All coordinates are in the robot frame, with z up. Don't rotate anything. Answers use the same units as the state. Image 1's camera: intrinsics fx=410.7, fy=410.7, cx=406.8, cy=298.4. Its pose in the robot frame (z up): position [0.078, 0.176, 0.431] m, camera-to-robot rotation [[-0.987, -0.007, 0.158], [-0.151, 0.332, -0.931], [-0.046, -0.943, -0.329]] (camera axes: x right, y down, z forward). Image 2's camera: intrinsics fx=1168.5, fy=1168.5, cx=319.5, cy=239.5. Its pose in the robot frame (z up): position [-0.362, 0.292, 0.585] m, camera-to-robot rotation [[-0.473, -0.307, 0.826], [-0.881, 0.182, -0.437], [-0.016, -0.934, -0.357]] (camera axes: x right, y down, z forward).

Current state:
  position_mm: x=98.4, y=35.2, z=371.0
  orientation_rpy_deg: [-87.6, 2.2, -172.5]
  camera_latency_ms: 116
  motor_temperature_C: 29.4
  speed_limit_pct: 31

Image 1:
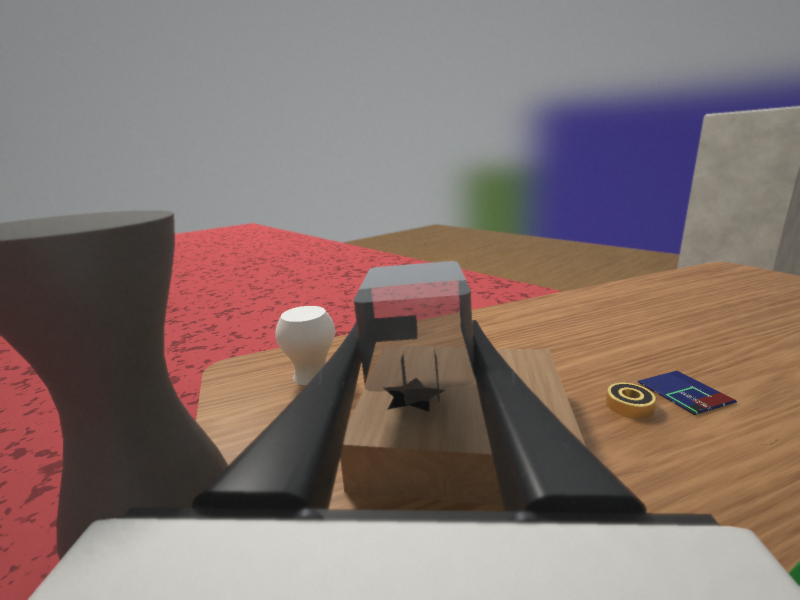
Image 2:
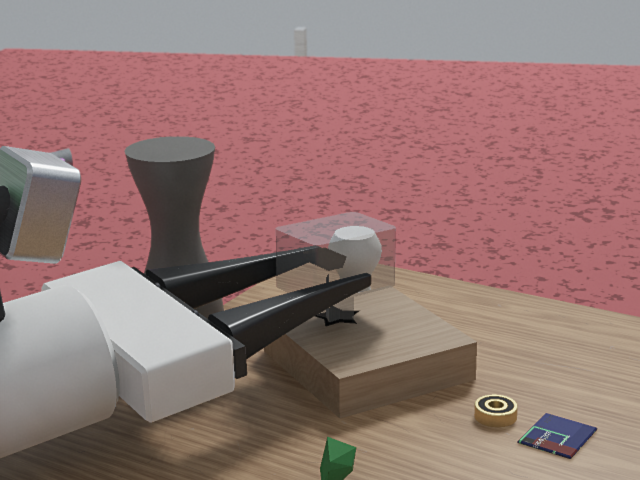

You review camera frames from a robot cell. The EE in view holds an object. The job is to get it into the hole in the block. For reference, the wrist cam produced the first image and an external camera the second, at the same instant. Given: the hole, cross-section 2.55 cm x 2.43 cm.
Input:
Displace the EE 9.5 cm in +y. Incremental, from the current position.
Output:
x=0.0, y=95.0, z=0.0
